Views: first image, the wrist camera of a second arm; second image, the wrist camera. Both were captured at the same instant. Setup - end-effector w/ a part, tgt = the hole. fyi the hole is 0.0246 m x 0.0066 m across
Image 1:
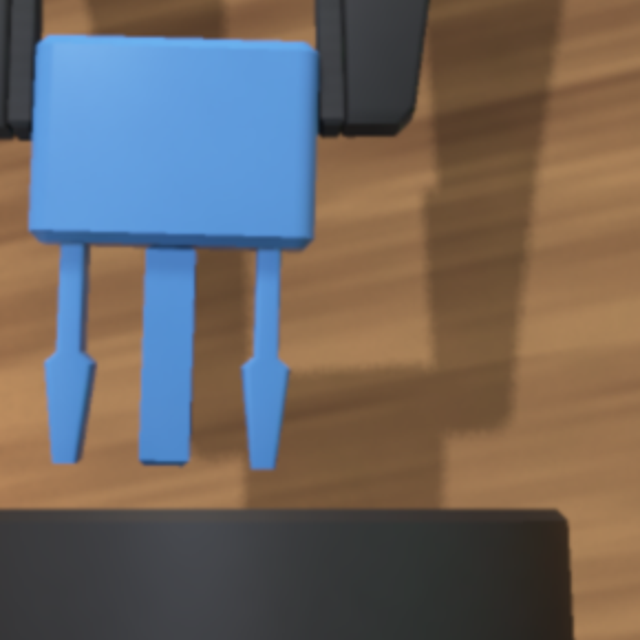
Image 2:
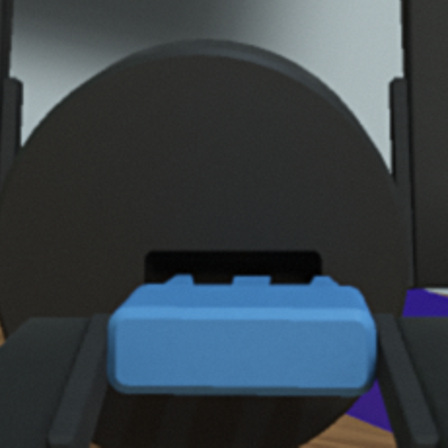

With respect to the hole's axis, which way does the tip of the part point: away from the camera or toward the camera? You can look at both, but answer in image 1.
away
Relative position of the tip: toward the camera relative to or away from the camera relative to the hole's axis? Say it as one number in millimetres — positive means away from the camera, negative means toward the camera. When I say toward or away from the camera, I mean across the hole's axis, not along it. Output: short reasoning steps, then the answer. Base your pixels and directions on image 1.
Image 1: tip at (165, 463), hole at (192, 509)
Image 2: tip at (252, 297), hole at (233, 274)
Let g be the gap along the axis, d the offset away from image 1's camera, and s the offset to the right in image 1
s ≈ -2.6 mm
In image 1 it looks 4.3 mm out along the axis: 1.0 g = 4.3
In image 2 it looks 2.8 mm out along the axis: 0.24 g + 0.96 d + 0.11 s = 2.8
Solving: g = 4.3 mm, d = 2.1 mm
Answer: 2.1
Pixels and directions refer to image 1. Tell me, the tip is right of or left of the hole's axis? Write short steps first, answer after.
Tip at (165, 463), hole at (192, 509)
Gap along the axis ≈ 4.3 mm
Pushed straight in, it lands at (164, 509)
Its miss has a component of 27.6 px left
Scale that way ≈ 10.58 px/mm
Offset = 27.6 / 10.58 = 2.6 mm
Answer: left
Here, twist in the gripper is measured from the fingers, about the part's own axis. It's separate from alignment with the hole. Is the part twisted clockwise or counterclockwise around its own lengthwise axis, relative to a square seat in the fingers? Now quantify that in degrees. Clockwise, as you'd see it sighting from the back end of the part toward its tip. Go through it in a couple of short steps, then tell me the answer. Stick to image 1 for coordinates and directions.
Across its tip, its midline runs from (55, 460) to (274, 466)
Square in the fingers, that would run from (55, 460) to (274, 466)
So it's rolled about 0°
Answer: 0 deg
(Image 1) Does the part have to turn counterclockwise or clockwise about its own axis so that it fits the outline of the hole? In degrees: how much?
0 deg
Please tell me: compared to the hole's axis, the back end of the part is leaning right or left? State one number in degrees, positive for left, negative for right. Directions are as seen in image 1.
-1
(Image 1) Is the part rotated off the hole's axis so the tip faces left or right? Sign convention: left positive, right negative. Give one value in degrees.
1
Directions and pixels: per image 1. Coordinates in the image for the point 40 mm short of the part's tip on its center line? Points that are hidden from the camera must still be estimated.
(178, 52)
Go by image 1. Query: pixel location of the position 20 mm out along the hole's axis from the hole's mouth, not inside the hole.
(193, 298)
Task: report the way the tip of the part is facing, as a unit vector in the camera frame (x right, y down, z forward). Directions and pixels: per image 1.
[-0.03, 1.00, -0.09]
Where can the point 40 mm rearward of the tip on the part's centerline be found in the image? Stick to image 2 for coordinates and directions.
(241, 351)
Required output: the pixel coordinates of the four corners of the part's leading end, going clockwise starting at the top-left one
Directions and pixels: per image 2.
(174, 275), (331, 276), (331, 318), (174, 317)
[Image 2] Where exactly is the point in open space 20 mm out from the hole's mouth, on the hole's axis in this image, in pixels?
(230, 315)
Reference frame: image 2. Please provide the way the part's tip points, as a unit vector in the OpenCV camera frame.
[0.05, 0.17, 0.98]
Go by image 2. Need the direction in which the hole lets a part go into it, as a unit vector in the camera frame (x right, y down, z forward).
[0.02, 0.04, 1.00]
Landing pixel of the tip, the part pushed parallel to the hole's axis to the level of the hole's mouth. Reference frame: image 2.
(252, 288)
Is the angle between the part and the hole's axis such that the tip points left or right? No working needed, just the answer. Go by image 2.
right
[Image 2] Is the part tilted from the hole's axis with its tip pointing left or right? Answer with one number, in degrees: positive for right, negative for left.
2
